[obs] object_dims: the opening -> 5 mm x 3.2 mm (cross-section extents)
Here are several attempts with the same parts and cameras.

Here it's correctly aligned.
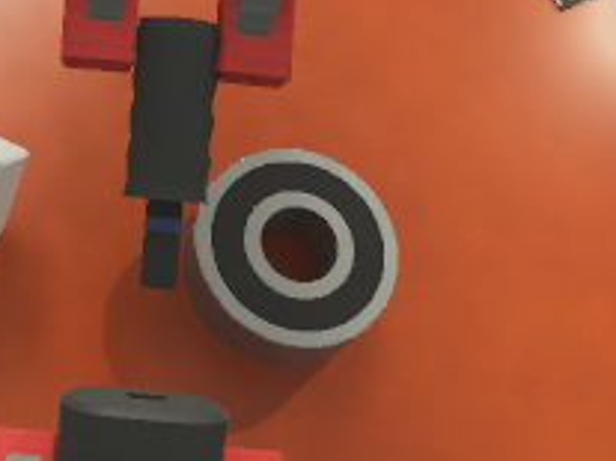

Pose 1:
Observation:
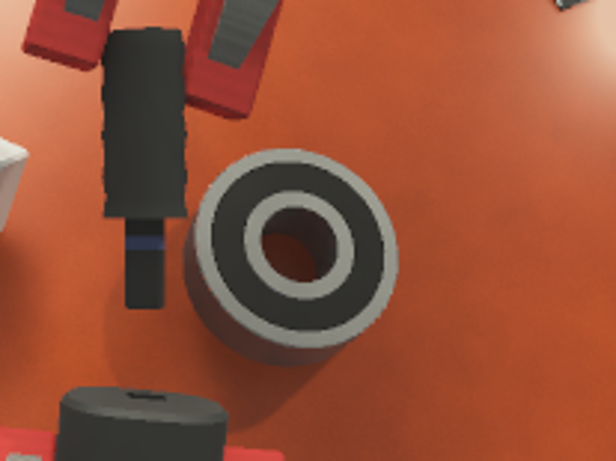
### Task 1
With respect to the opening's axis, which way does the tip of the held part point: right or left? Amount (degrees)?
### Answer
Right, 5°
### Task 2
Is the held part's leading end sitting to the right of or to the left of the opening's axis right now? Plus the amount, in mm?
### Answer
Left, 1 mm
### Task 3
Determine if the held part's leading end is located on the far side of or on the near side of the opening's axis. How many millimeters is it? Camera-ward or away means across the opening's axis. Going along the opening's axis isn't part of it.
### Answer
Near side, 4 mm
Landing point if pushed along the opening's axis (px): x=136, y=401

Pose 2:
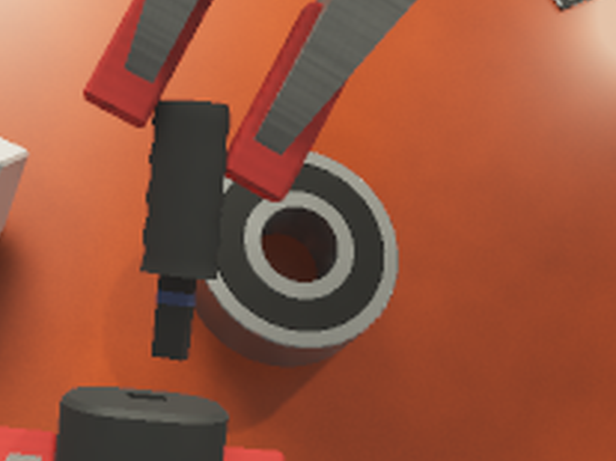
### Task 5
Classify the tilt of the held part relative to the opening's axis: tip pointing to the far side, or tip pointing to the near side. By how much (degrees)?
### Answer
0°
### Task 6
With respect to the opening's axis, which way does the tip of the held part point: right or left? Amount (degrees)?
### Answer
0°
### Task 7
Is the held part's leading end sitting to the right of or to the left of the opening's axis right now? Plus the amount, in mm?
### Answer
Right, 2 mm
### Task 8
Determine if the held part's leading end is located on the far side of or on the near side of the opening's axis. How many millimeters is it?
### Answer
Far side, 6 mm
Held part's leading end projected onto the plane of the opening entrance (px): x=166, y=390

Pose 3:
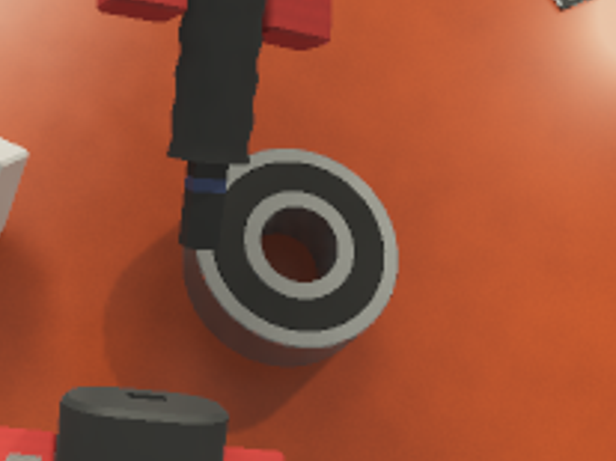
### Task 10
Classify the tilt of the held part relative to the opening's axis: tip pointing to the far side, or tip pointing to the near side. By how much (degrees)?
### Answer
Far side, 10°
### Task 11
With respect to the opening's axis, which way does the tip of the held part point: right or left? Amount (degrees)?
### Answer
Left, 1°
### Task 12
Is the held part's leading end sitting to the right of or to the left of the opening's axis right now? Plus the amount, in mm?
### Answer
Right, 5 mm
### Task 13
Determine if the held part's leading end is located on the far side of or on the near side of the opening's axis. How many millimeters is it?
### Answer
Near side, 1 mm
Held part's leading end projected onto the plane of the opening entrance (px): x=182, y=402

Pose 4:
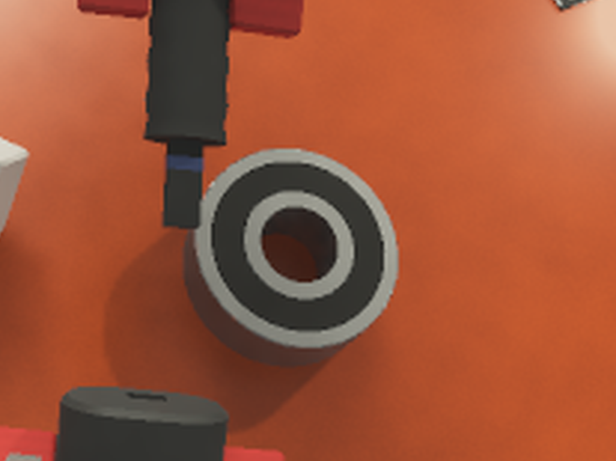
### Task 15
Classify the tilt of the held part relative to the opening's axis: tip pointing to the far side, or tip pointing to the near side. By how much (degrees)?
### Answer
Near side, 6°
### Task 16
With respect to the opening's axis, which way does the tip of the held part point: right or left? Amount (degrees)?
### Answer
Right, 2°
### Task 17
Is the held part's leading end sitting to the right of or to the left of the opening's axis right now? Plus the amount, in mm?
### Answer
Right, 2 mm
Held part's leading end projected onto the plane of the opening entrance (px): x=164, y=398
